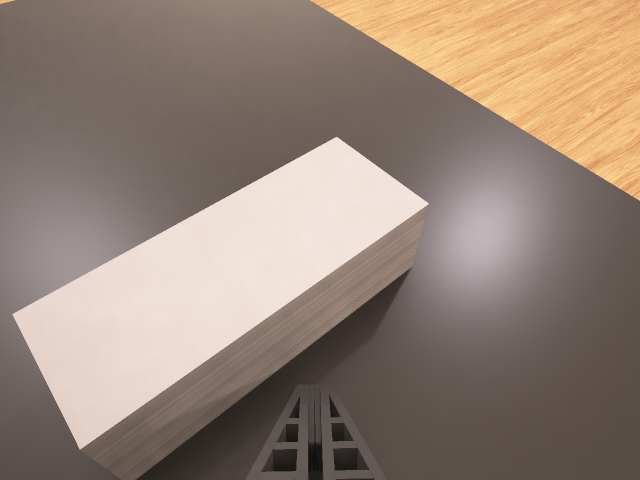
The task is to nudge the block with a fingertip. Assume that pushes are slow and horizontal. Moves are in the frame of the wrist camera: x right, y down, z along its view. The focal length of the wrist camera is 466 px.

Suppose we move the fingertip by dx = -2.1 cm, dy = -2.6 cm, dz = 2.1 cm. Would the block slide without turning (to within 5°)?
Yes.

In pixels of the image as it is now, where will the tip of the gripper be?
(262, 314)

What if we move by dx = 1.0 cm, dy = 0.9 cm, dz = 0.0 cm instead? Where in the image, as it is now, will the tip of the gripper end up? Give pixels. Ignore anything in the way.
(343, 420)

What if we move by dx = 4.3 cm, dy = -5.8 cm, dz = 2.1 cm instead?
(422, 234)
